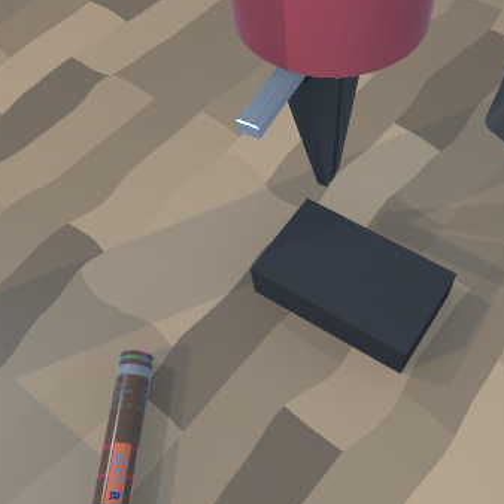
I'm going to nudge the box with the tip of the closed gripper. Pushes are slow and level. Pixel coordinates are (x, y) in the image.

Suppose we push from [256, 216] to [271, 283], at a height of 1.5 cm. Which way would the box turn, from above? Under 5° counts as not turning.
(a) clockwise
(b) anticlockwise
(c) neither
b
